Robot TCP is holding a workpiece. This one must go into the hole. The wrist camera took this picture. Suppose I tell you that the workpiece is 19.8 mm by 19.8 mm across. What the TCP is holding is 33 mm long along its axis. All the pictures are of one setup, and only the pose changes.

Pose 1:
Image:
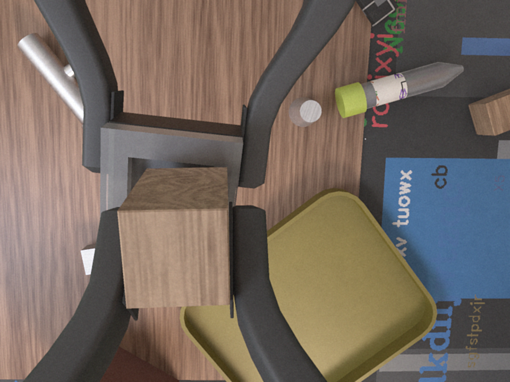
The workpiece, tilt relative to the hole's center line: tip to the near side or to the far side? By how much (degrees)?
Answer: far side, 3.4 deg

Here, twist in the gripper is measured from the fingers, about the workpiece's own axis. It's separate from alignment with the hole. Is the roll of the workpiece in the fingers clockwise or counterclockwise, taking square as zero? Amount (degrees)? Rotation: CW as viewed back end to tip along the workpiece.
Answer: counterclockwise, 0.1 deg

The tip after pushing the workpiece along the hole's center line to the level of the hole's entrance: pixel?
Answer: (189, 202)

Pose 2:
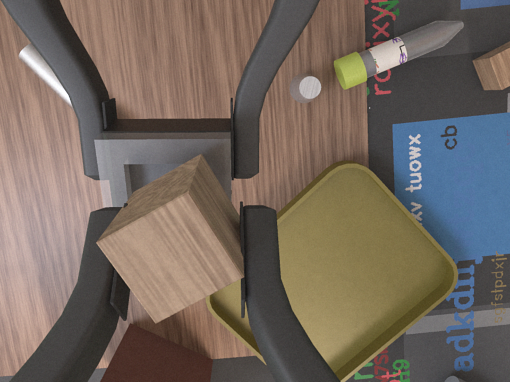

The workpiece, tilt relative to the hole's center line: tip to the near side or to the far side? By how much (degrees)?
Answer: far side, 5.9 deg

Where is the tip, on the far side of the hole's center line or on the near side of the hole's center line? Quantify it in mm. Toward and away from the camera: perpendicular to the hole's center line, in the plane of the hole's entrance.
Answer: near side, 3.8 mm

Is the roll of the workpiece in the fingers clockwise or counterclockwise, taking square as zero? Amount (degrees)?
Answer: counterclockwise, 29.3 deg

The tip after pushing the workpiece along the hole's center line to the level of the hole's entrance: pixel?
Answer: (190, 193)

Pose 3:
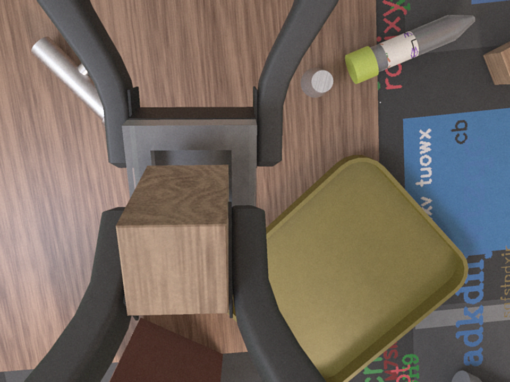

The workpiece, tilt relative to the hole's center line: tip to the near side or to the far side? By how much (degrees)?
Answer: 0.0 deg

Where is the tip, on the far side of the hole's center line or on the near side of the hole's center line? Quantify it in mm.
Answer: far side, 0.1 mm

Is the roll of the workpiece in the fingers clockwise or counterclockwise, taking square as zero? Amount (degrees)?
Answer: 0.0 deg

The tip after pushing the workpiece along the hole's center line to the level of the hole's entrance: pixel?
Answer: (193, 187)

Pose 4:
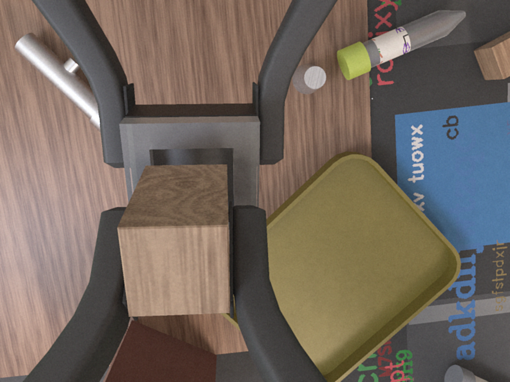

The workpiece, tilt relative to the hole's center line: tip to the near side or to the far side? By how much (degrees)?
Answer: near side, 0.4 deg

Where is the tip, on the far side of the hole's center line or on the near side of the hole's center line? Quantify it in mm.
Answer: far side, 1.9 mm

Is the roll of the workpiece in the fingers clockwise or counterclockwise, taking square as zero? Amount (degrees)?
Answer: clockwise, 0.1 deg

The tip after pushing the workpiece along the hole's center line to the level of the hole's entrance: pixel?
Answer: (189, 193)

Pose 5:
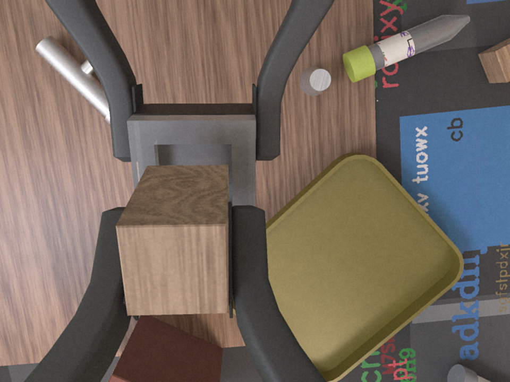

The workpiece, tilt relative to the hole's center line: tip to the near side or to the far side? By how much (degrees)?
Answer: 0.0 deg

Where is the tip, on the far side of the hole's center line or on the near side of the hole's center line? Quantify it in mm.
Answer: 0.0 mm

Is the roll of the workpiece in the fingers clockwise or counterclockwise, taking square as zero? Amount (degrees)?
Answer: 0.0 deg

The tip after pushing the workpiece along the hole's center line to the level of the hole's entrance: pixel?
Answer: (194, 180)

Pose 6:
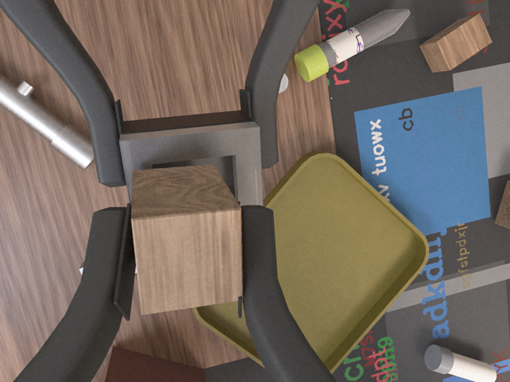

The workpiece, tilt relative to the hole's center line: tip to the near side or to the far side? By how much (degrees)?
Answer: far side, 2.8 deg

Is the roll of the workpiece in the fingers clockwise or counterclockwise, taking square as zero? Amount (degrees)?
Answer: counterclockwise, 0.7 deg

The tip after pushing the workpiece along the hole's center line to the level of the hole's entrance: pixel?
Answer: (175, 201)

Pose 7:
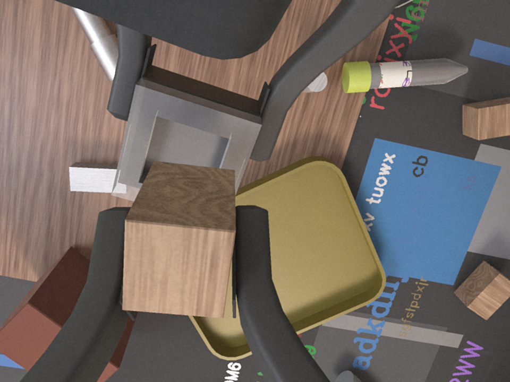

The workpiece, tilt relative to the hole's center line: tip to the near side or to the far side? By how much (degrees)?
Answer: far side, 5.8 deg

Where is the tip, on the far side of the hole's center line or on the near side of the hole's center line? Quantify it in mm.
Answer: far side, 2.5 mm

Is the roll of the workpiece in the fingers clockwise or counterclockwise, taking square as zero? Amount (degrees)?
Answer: clockwise, 7.6 deg

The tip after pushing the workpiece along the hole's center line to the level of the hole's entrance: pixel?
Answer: (197, 172)

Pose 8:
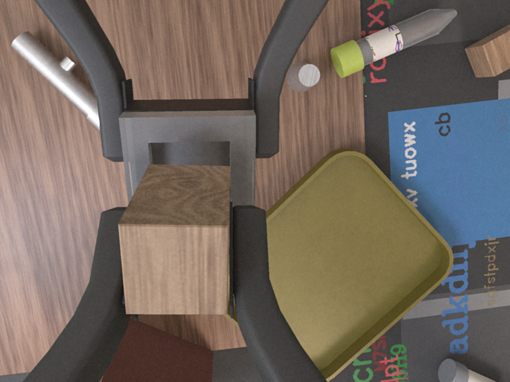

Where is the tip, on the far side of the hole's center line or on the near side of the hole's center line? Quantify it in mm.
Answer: far side, 2.5 mm

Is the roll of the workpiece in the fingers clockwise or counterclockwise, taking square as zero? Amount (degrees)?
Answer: clockwise, 2.0 deg

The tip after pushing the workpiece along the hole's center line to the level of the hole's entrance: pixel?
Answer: (191, 188)
